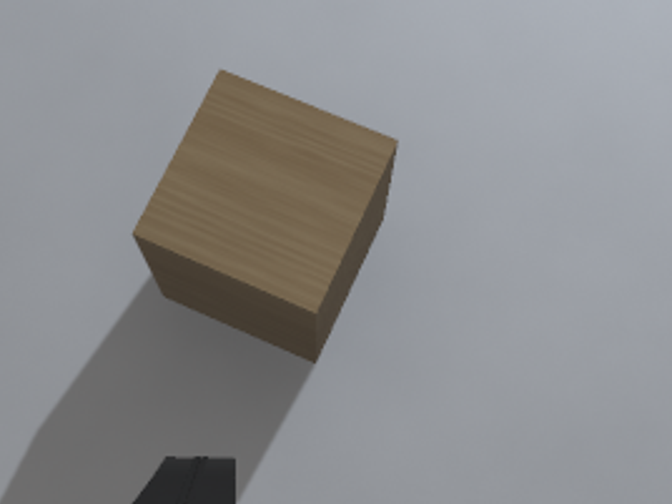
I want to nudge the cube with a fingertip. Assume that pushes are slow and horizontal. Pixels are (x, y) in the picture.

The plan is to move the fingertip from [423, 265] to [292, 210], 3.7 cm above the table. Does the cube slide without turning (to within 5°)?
Yes
